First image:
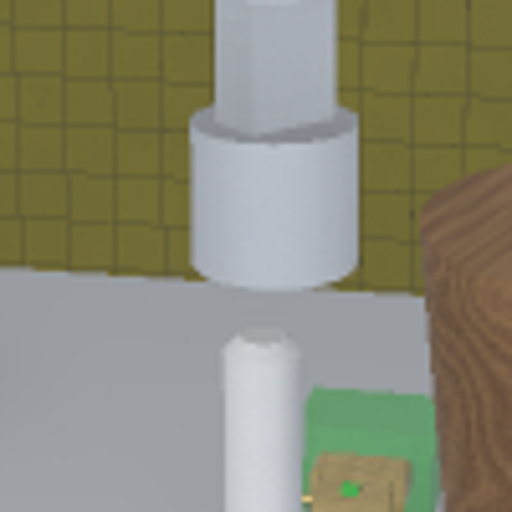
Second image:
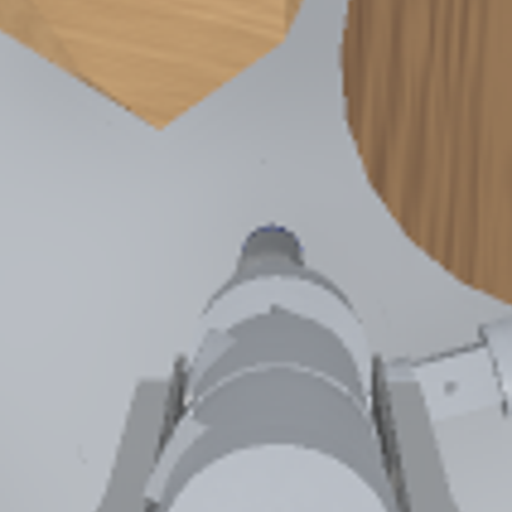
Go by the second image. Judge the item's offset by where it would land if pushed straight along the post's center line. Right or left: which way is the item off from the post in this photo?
It's off to the right.
